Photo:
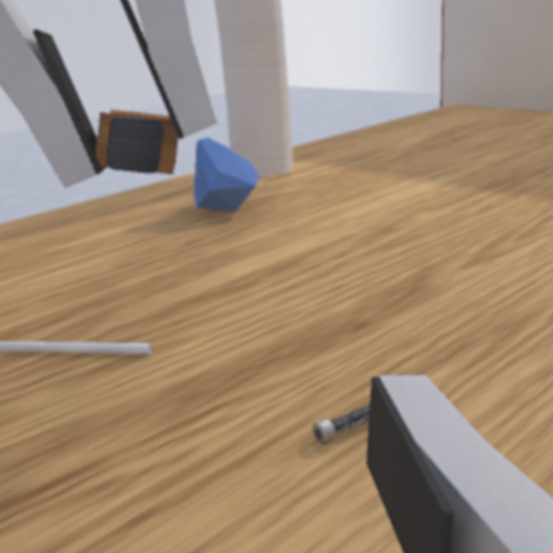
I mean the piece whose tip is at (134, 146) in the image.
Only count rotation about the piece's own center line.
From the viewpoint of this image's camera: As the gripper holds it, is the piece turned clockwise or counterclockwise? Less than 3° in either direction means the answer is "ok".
Clockwise

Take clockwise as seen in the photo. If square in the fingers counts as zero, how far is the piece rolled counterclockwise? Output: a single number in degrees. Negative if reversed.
-29

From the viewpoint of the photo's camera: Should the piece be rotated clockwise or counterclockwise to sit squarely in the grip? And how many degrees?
Counterclockwise, 29°

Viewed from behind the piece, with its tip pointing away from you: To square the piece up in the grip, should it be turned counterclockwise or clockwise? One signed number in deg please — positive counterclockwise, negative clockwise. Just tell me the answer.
-29
